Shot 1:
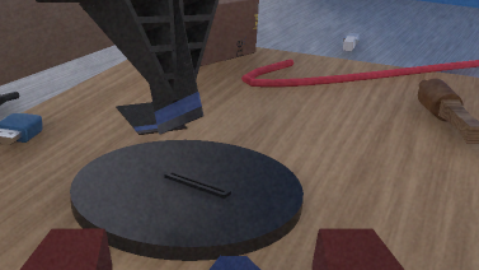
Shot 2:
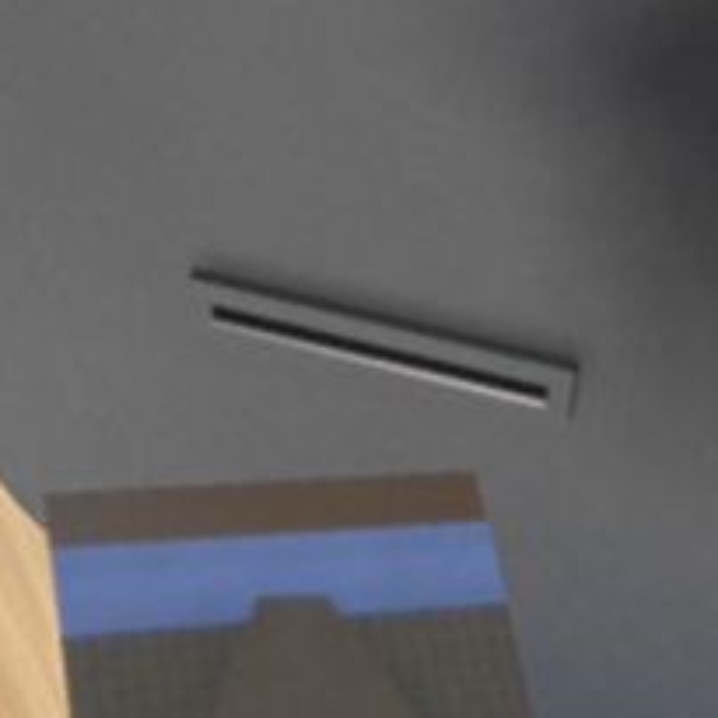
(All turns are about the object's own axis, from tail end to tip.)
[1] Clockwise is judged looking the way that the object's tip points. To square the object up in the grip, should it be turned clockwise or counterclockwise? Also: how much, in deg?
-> counterclockwise, 4°
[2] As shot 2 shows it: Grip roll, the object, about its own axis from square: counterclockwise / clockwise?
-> clockwise
